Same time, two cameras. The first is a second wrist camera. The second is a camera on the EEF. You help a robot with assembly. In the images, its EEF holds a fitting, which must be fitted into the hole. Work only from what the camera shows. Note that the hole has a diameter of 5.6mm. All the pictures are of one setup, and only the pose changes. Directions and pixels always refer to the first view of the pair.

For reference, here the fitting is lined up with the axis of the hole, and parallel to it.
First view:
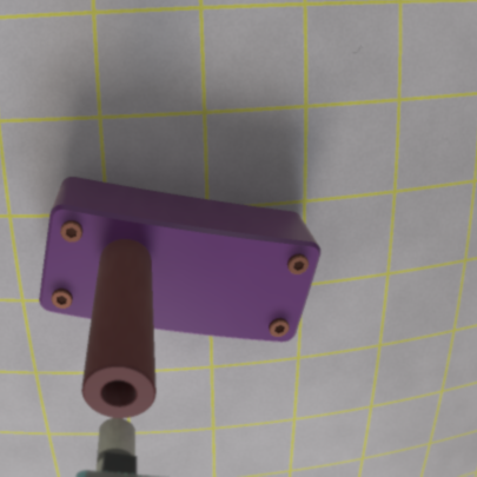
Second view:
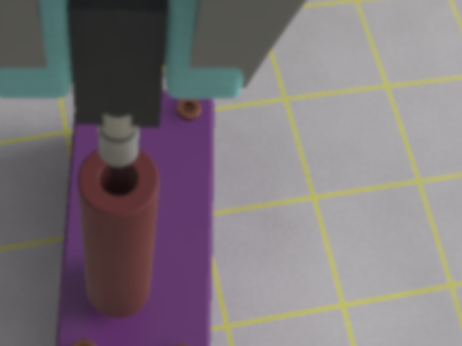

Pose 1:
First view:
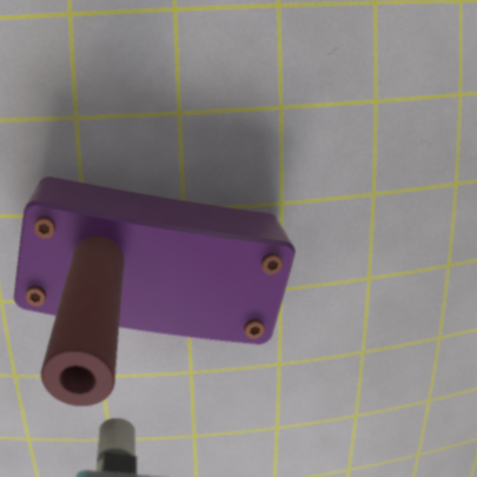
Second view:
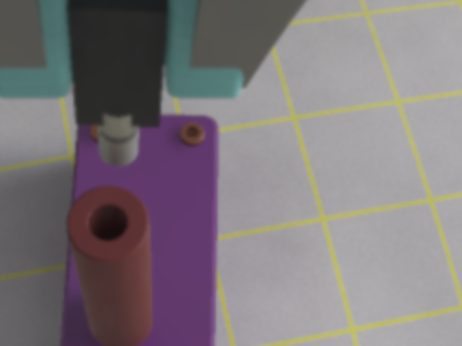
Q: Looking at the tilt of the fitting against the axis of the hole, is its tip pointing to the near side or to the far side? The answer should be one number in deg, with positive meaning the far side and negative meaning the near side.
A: -2
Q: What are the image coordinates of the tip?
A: (117, 429)
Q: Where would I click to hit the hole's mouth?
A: (77, 379)

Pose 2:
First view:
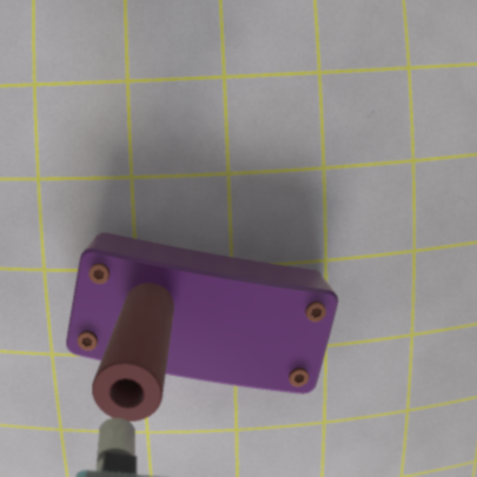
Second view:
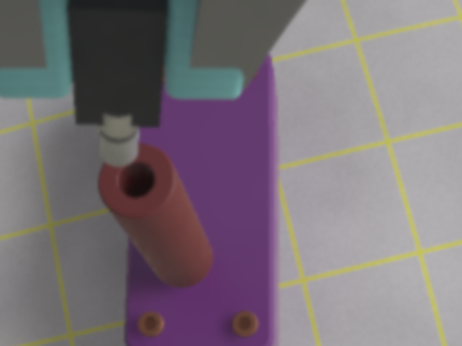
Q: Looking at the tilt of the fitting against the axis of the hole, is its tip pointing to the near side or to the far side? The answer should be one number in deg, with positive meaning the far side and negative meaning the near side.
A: -11
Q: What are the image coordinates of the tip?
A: (117, 429)
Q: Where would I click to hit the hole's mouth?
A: (126, 393)
